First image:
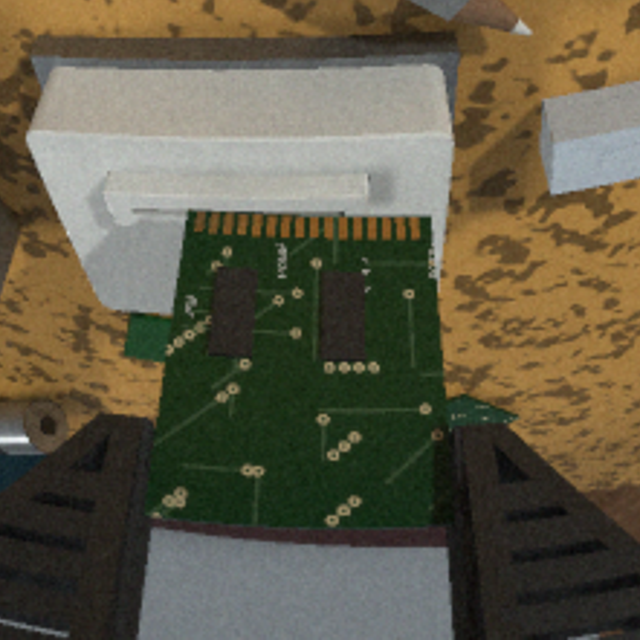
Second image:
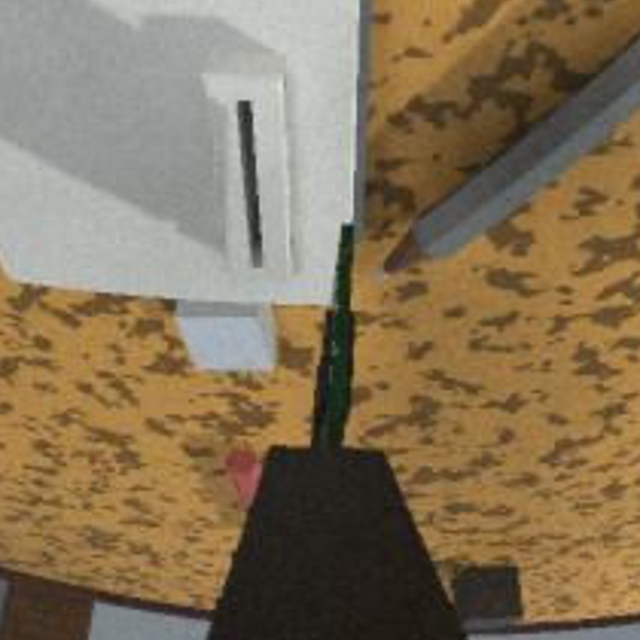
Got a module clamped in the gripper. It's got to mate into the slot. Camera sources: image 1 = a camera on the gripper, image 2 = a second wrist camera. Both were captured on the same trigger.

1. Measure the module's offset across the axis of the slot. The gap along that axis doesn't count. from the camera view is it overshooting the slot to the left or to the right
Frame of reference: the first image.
to the right
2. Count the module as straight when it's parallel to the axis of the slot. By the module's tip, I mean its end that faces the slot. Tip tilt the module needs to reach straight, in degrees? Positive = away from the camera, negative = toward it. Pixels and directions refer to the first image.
+3°
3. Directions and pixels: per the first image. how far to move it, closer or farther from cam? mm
farther, 13 mm
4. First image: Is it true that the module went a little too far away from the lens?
No
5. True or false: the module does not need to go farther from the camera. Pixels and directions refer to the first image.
False
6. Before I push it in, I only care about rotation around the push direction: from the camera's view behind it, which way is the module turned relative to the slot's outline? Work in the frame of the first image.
Clockwise
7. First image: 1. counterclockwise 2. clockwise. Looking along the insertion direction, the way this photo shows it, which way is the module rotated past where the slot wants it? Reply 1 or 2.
2
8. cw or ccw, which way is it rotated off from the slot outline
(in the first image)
cw
